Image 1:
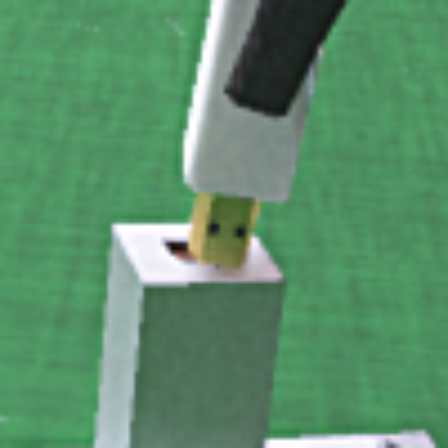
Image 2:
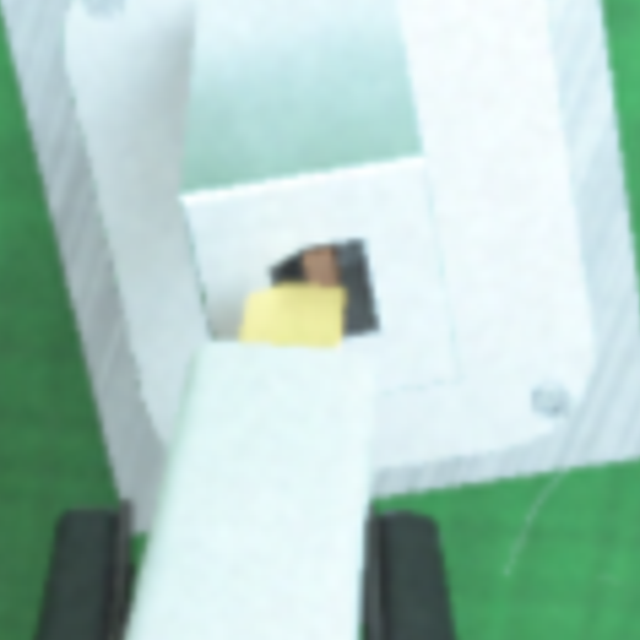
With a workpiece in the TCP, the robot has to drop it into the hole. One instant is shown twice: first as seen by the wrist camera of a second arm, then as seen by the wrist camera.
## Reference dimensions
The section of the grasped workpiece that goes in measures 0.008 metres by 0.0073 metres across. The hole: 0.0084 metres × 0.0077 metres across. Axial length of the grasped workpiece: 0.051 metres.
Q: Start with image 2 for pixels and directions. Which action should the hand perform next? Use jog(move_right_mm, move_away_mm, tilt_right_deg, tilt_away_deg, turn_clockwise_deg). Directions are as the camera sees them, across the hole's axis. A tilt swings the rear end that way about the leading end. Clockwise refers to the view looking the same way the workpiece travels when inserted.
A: jog(2.3, -2.5, 6, -4, -12)
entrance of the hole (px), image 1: [197, 250]
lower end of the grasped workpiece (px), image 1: [217, 253]
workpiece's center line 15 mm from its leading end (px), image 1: [238, 156]
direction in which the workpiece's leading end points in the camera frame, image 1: [-0.15, 0.87, 0.47]
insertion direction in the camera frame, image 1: [-0.07, 0.92, 0.39]
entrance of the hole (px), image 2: [323, 293]
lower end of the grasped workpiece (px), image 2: [295, 326]
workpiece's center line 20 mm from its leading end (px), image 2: [270, 492]
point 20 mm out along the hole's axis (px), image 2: [331, 436]
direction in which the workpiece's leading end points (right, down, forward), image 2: [0.10, -0.41, 0.91]
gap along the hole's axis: 1 mm
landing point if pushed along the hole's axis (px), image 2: [295, 322]
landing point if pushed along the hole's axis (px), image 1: [217, 257]

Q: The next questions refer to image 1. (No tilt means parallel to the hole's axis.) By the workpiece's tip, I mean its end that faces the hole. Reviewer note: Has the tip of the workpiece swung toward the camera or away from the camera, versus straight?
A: The tip has swung 5° away from the camera.

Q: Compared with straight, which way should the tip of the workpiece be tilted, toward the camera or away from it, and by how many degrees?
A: Toward the camera, 5°
